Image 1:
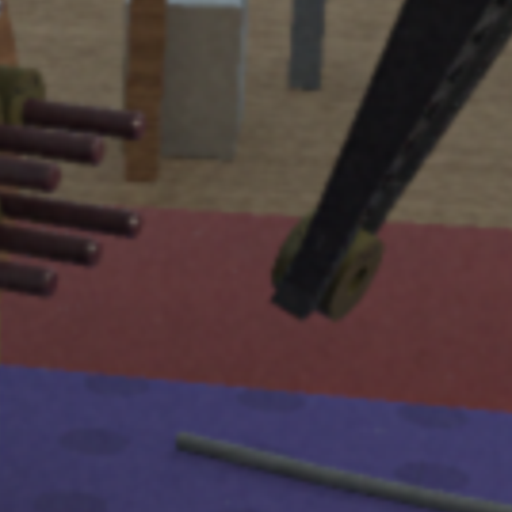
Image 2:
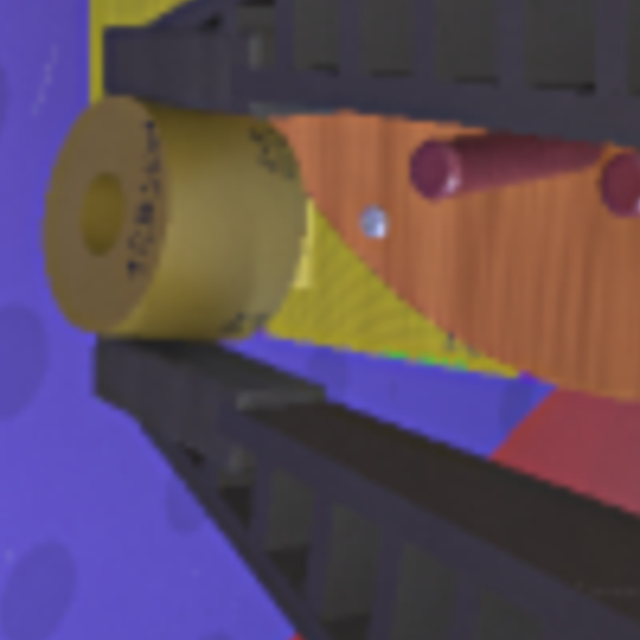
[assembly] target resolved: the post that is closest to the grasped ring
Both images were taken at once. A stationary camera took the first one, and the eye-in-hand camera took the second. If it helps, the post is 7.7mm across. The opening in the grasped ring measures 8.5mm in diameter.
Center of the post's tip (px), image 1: [138, 225]
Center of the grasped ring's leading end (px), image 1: [297, 248]
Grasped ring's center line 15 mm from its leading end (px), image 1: [347, 275]
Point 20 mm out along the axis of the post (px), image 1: [210, 236]
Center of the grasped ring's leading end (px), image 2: [237, 229]
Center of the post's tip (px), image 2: [430, 170]
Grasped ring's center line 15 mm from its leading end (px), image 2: [124, 216]
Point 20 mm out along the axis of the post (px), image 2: [350, 183]
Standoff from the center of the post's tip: 42.4 mm
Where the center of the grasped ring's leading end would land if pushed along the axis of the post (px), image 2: [426, 195]
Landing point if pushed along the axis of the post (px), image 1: [142, 224]
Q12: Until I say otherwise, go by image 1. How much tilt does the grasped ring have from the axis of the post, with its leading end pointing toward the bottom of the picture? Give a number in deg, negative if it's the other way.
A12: -19.5
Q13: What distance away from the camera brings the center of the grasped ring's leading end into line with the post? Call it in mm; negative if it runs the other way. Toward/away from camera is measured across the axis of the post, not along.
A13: -3.1
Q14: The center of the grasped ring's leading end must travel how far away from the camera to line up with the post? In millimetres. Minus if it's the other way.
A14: -3.1
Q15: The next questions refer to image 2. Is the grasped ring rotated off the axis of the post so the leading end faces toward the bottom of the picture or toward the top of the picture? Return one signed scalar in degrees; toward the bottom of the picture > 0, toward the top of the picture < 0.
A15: 12.0
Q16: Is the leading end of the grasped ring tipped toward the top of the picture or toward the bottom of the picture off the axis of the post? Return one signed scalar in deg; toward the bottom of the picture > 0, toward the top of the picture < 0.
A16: 12.0
